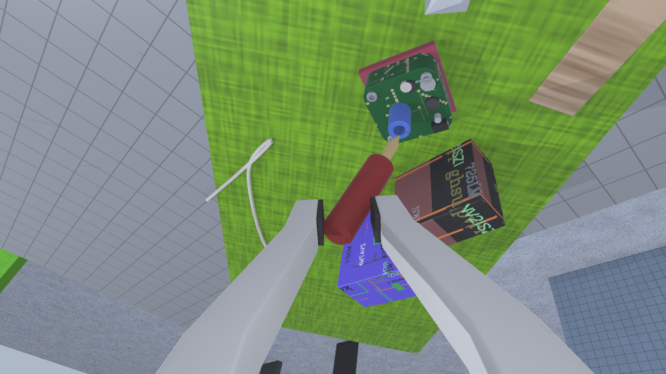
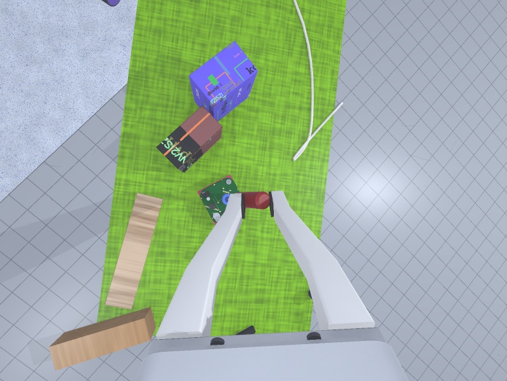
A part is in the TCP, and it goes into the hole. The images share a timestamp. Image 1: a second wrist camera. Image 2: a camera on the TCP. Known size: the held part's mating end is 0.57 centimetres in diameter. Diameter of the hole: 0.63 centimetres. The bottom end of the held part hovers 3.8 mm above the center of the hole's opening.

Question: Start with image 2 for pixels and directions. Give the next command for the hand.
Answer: Swing the part's back end 20° to the left, pivoting on its tip. Move the part 0.5 mm toward the bottom of the picture. Then slide it straight in.
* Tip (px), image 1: [398, 136]
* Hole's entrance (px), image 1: [399, 130]
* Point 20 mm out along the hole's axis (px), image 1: [398, 156]
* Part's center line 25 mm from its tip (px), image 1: [379, 166]
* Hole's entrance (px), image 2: [227, 199]
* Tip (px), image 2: [228, 199]
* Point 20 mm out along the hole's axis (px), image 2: [229, 200]
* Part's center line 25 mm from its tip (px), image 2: [238, 199]
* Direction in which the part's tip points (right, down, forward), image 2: [-0.48, 0.02, 0.87]
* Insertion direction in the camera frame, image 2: [-0.16, 0.00, 0.99]
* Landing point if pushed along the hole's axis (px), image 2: [227, 199]
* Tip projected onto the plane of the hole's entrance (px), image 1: [399, 131]
